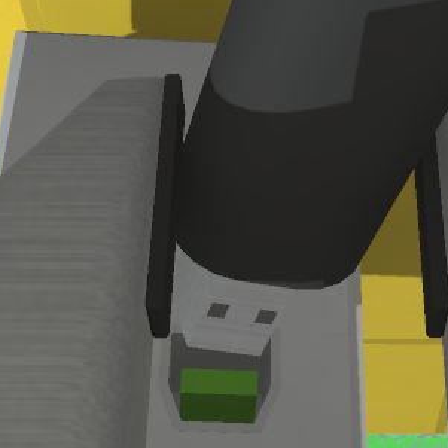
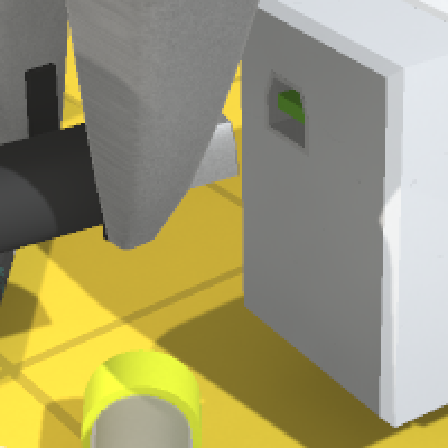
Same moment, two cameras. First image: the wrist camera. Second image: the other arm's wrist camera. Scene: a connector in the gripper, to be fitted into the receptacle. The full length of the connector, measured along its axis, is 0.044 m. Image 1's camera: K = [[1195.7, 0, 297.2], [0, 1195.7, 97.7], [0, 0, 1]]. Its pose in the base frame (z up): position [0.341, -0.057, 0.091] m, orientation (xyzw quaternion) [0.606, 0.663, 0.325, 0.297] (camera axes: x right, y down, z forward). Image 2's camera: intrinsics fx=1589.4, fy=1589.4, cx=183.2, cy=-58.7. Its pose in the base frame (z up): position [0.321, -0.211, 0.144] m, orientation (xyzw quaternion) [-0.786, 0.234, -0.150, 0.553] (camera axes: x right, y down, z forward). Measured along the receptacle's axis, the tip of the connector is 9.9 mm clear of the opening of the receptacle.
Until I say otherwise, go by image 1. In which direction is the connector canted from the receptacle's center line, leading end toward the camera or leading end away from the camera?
Toward

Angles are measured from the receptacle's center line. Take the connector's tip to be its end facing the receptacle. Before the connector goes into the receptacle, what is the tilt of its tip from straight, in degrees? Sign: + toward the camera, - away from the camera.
+5°

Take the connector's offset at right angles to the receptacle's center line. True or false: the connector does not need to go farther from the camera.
True
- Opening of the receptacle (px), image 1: [219, 377]
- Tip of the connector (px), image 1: [224, 310]
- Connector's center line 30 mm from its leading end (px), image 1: [344, 47]
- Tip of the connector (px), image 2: [225, 137]
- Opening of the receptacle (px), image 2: [286, 110]
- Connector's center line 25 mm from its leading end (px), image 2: [43, 186]
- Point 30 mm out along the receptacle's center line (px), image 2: [90, 172]
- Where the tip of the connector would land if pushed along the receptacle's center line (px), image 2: [286, 117]
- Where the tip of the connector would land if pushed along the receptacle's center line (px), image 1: [219, 366]

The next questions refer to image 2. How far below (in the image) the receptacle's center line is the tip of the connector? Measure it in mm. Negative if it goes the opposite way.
0.9

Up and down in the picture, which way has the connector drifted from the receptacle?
Down
